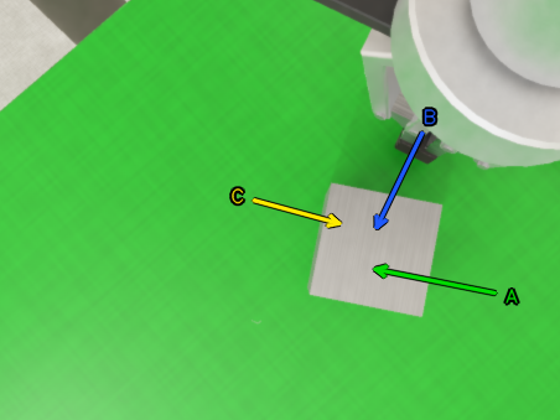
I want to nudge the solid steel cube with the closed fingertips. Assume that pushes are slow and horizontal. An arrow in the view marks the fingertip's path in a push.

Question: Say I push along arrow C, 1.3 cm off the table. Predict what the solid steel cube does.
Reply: It slides, and turns clockwise by about 15° (seen from above).
